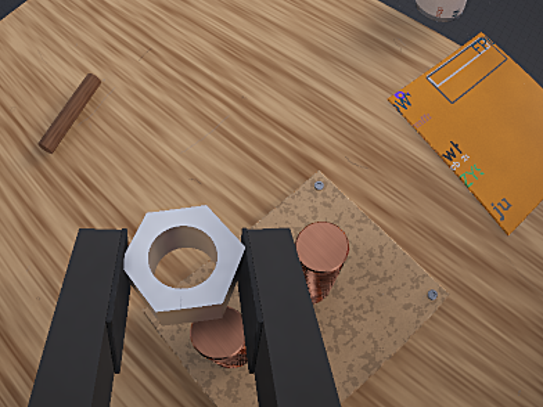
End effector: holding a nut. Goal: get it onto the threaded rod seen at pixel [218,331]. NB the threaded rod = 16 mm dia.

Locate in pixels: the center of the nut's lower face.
(186, 275)

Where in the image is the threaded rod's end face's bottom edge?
(219, 358)

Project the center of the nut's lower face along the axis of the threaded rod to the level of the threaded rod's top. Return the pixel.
(191, 284)

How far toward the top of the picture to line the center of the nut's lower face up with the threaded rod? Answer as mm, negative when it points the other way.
-14.0

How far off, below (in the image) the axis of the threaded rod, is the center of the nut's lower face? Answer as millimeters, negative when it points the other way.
-14.0

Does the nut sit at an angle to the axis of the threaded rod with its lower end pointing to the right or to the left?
left

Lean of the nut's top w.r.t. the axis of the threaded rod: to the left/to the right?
right

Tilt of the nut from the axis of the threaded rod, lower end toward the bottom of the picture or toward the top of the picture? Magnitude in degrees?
down, 6°

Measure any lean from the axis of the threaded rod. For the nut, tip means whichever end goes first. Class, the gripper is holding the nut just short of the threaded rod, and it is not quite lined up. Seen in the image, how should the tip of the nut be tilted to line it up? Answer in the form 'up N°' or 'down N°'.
up 6°

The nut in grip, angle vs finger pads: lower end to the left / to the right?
right
